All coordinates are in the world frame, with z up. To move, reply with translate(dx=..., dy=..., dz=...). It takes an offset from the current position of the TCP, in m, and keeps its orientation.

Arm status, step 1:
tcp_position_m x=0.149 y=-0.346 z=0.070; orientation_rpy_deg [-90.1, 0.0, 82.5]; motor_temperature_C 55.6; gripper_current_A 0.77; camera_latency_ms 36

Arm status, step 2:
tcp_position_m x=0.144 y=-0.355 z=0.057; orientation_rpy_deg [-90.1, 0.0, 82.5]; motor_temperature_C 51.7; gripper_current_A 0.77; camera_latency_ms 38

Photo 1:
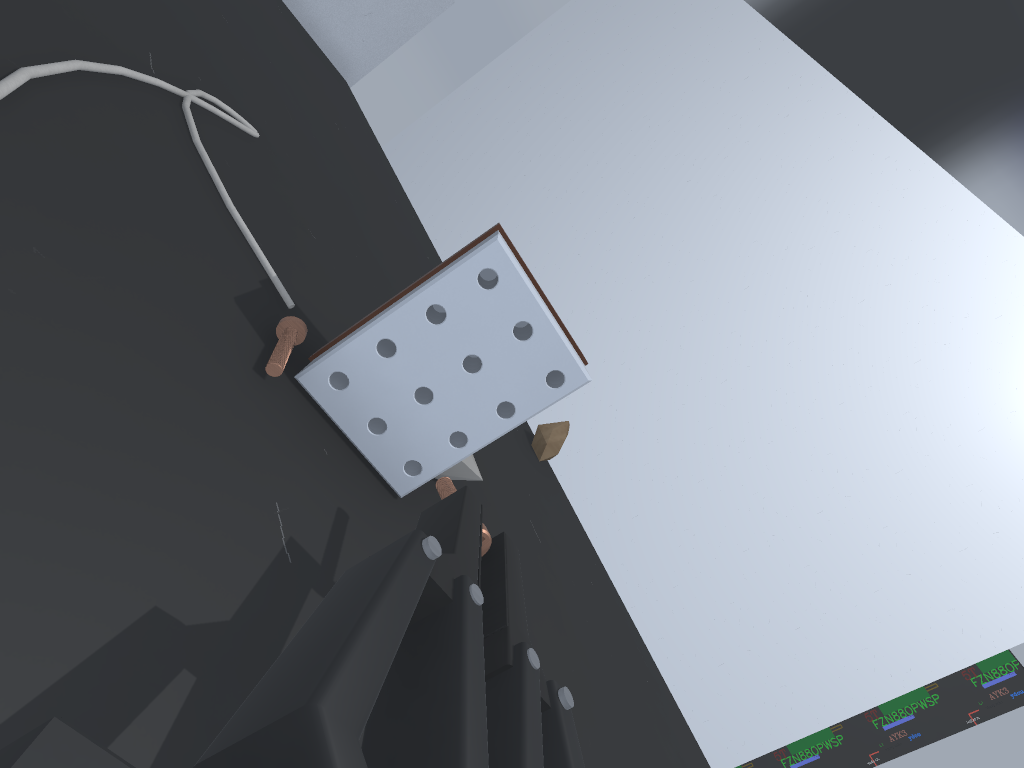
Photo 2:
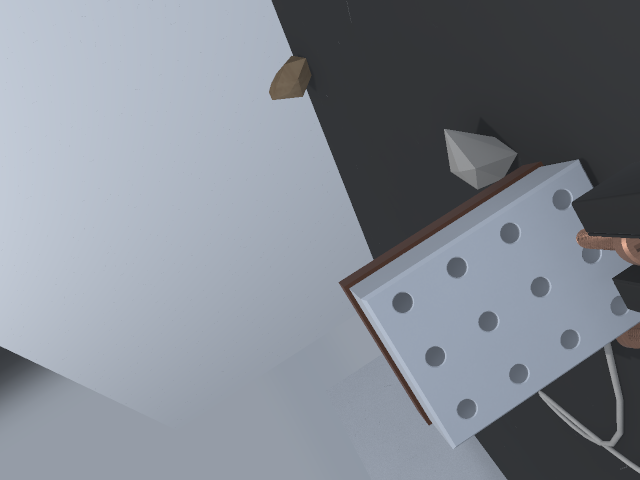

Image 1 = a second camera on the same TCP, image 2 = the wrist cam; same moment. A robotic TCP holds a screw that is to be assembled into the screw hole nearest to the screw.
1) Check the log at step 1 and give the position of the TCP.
x=0.149 y=-0.346 z=0.070
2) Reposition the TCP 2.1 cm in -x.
translate(dx=-0.021, dy=0.000, dz=0.000)
